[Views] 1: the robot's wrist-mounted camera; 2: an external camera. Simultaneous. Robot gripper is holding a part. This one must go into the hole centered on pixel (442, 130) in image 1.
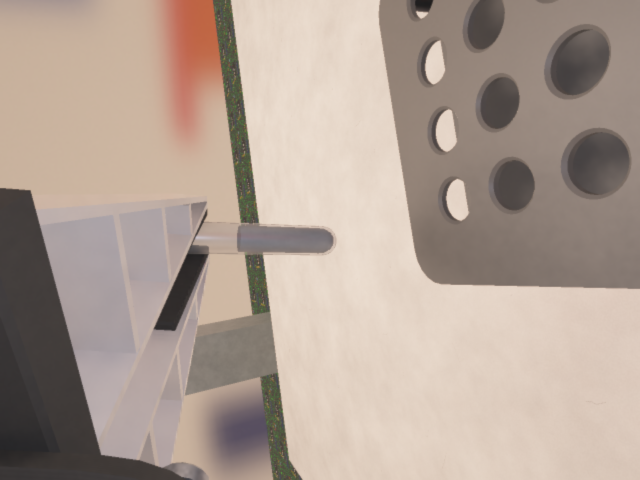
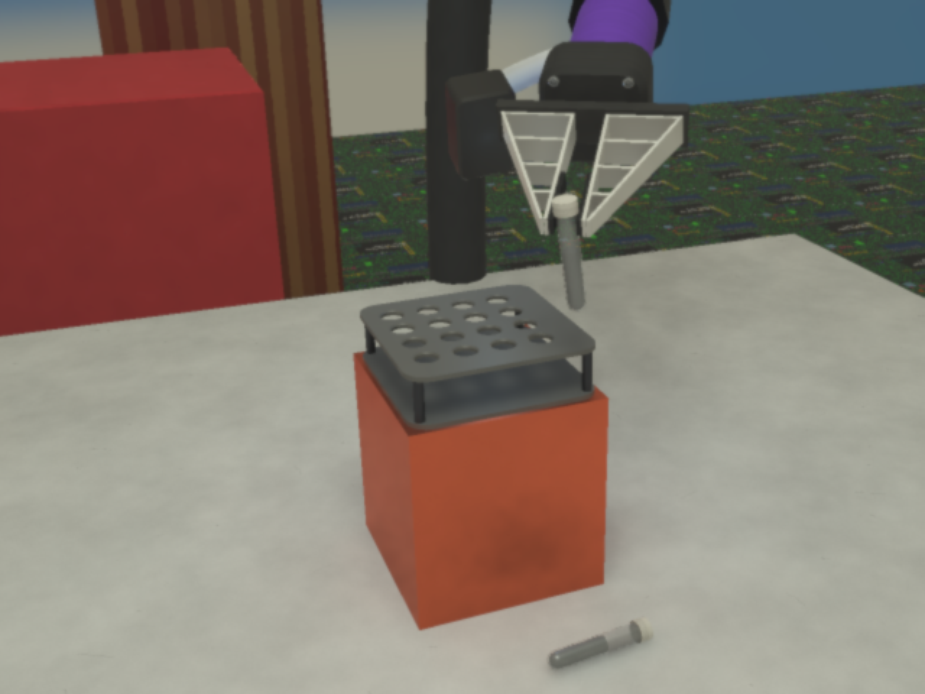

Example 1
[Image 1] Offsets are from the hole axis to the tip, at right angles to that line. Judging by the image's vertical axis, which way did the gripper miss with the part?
Down
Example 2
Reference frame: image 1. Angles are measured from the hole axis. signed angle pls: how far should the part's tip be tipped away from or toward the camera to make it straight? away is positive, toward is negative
+4°
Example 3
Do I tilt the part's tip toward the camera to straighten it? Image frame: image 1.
No.
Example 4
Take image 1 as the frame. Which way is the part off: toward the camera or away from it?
Away from the camera, 24 mm.
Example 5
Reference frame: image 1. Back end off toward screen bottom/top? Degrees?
Toward screen top, 8°
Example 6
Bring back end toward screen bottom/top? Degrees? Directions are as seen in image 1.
Toward screen bottom, 8°
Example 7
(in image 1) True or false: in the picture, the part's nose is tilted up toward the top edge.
False
